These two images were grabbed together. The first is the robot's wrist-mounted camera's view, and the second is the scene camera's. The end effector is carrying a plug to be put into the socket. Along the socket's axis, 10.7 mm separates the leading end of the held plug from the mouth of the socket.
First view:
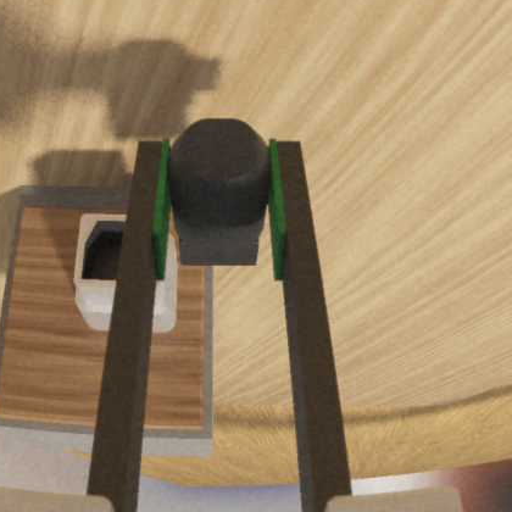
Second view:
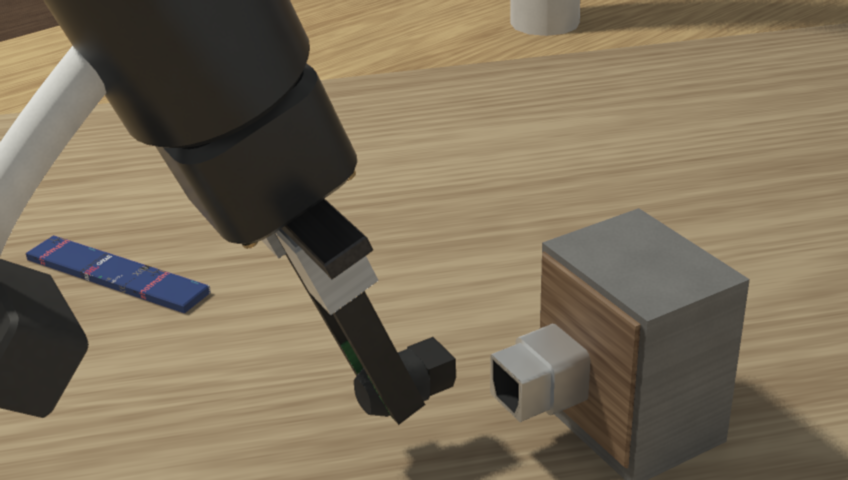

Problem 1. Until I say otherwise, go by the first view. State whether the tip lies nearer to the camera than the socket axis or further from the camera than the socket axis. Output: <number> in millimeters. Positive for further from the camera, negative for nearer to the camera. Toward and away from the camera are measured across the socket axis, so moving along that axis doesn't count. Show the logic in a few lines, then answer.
The first view: tip at (218, 235), socket at (119, 250)
The second view: tip at (445, 362), socket at (505, 388)
Let g be the gap along the axis, d the offset away from the first view's camera, and s the offset to the right in the first view
s ≈ 22.0 mm
In the first view it looks -3.3 mm out along the axis: 0.42 g + 0.89 d - 0.16 s = -3.3
In the second view it looks 16.4 mm out along the axis: 0.9 g + 0.25 d + 0.36 s = 16.4
Solving: g = 10.8 mm, d = -4.8 mm
=> -4.8
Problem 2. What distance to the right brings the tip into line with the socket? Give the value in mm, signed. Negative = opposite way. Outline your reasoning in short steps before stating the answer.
Tip at (218, 235), socket at (119, 250)
Gap along the axis ≈ 10.7 mm
Pushed straight in, it lands at (218, 255)
Its miss has a component of 97.7 px to the right
Scale that way ≈ 4.44 px/mm
Offset = 97.7 / 4.44 = 22.0 mm
=> -22.0
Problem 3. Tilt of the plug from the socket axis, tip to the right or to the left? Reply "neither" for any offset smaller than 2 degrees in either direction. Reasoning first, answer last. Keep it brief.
Tip at (218, 235)
30 mm back along its center line: (219, 159)
If it were straight, that would be at (219, 161)
The difference has a component of 1.2 px to the right
At about 5.79 px/mm, that's 1.2 / 5.79 = 0.2 mm
Its tail end leans asin(0.2 / 30) = 0° that way
=> neither
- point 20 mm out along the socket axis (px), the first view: (106, 210)
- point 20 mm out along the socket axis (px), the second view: (456, 408)
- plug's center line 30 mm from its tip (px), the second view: (371, 392)
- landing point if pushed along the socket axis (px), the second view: (470, 353)
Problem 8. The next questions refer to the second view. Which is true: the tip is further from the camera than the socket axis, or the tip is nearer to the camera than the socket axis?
further
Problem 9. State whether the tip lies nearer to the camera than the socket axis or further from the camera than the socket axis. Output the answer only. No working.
further
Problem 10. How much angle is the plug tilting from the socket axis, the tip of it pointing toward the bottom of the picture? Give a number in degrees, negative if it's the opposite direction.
-1
